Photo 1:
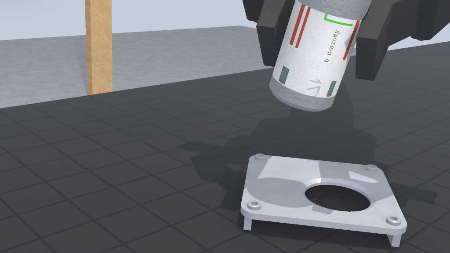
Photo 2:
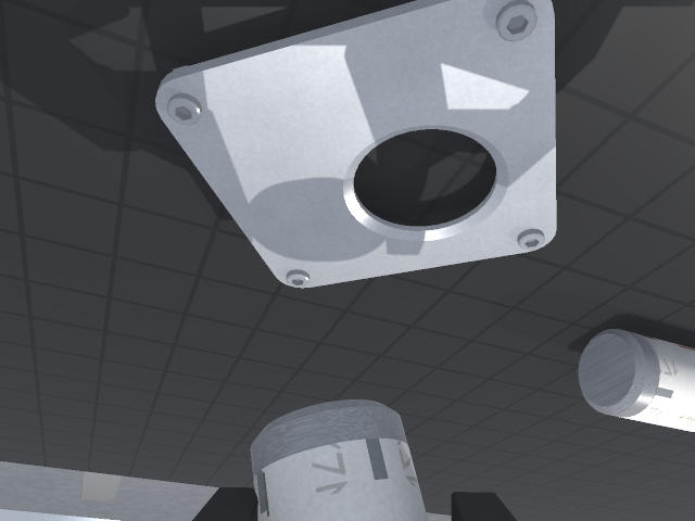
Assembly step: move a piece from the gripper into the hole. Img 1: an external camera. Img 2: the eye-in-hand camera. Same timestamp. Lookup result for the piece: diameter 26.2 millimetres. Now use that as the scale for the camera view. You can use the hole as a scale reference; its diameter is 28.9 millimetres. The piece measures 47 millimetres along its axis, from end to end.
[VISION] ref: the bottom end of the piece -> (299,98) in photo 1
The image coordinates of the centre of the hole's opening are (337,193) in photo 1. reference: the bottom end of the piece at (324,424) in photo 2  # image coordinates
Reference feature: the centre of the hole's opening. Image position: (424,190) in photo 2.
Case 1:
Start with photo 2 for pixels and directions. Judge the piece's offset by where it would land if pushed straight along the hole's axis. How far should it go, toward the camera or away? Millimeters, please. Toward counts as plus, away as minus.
+12.6 mm

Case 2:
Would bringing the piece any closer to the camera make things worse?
No

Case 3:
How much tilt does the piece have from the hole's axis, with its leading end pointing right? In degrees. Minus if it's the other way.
-13

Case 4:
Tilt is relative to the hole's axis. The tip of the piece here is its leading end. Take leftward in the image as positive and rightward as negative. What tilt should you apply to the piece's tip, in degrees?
-13°

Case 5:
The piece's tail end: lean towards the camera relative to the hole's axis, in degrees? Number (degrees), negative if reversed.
-4

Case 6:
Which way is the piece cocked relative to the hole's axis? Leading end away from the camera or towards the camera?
towards
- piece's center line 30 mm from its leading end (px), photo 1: (323,27)
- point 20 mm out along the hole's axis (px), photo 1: (344,151)
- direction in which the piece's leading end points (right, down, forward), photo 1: [-0.24, 0.87, 0.44]
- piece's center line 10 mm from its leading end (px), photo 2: (335,484)
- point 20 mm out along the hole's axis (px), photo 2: (432,270)
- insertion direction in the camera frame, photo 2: [0.02, -0.80, 0.60]
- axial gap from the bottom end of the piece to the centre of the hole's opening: 43.5 mm
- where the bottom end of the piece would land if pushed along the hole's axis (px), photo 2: (333,232)
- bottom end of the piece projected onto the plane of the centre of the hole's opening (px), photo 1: (288,195)

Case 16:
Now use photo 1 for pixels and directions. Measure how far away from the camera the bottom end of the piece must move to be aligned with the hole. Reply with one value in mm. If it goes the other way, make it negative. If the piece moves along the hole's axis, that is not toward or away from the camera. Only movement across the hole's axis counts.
9.8
